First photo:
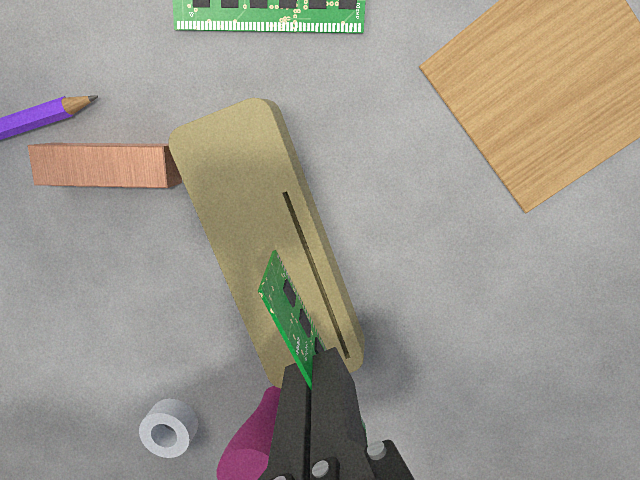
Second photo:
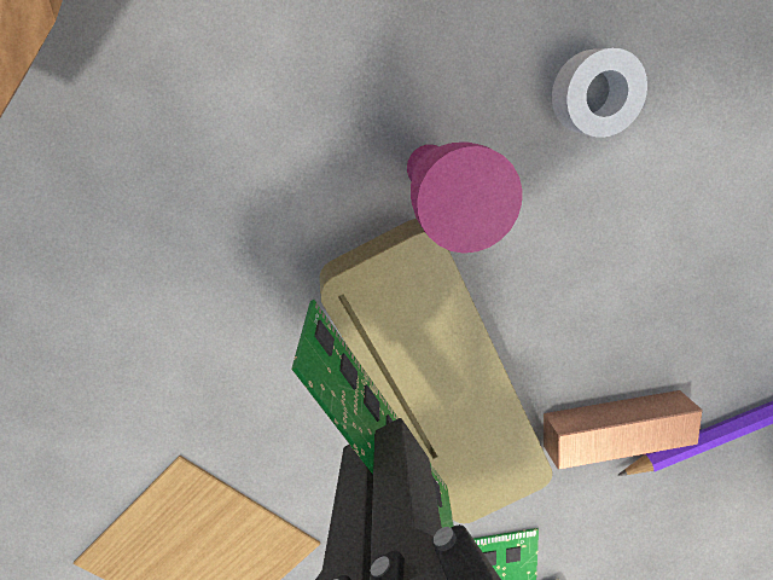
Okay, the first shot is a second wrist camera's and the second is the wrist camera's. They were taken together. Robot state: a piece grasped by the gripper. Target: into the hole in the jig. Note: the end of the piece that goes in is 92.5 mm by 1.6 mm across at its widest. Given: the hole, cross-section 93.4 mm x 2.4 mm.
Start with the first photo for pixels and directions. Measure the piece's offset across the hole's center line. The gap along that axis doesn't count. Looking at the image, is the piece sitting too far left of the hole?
No

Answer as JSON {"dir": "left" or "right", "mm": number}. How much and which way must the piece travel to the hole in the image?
{"dir": "left", "mm": 10}

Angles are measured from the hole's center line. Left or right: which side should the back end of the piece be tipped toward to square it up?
Left

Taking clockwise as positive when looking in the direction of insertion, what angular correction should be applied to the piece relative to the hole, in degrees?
5°

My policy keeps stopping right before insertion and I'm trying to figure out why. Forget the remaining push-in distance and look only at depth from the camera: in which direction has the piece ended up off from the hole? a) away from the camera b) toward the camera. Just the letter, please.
a

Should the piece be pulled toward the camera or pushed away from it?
pulled
